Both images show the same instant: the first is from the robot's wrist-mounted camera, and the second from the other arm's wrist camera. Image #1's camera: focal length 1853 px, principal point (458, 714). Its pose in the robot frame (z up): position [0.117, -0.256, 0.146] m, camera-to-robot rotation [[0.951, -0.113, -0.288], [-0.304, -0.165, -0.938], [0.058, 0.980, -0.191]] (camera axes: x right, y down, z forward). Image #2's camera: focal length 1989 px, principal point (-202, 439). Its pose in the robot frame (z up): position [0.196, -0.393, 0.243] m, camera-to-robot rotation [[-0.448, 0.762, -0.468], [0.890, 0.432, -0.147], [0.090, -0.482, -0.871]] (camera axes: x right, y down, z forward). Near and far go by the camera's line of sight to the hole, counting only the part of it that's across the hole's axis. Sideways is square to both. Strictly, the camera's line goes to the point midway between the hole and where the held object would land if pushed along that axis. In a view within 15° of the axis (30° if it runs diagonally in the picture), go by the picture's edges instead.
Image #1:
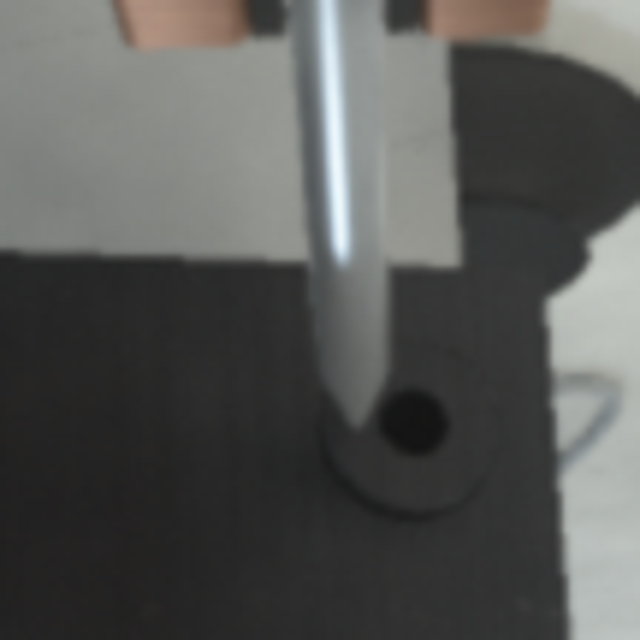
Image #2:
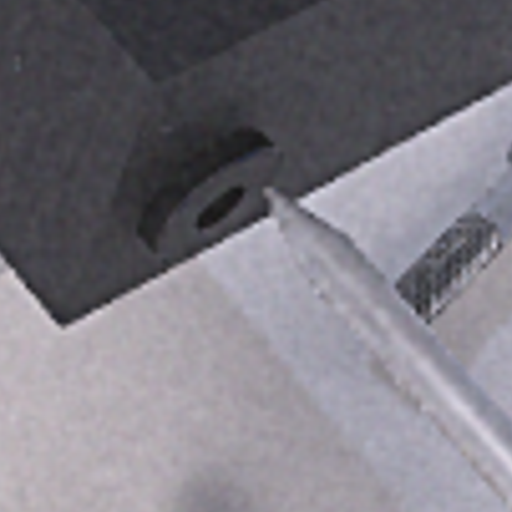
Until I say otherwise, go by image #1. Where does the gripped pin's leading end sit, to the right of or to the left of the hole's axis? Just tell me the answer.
left
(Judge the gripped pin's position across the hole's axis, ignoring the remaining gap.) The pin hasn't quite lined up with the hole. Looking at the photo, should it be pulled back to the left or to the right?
It should be pulled back to the right.
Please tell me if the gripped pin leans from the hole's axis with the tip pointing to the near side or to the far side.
near side
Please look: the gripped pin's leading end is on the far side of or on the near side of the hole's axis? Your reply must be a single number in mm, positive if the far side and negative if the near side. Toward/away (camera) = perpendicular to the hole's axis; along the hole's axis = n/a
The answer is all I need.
-2.8
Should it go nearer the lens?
No
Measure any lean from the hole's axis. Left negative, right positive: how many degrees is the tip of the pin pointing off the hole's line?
15°
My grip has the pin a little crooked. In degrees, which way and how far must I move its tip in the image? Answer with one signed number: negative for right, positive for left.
15°
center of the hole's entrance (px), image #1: (414, 422)
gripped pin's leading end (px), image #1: (356, 424)
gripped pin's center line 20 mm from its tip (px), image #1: (348, 267)
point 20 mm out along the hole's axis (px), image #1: (464, 325)
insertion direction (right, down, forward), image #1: [-0.21, 0.20, 0.96]
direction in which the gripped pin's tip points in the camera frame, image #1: [-0.02, 0.42, 0.91]
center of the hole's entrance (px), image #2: (220, 207)
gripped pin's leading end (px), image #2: (266, 189)
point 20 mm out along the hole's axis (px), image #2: (357, 362)
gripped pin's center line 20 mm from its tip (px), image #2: (406, 347)
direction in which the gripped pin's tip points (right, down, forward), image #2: [-0.65, -0.76, 0.08]
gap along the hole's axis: 0.8 mm
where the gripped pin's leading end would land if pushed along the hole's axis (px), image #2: (261, 183)
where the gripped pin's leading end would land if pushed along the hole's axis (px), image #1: (355, 427)
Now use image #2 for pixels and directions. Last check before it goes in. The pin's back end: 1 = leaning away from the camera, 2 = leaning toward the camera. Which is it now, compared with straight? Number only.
1
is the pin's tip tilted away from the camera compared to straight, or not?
no
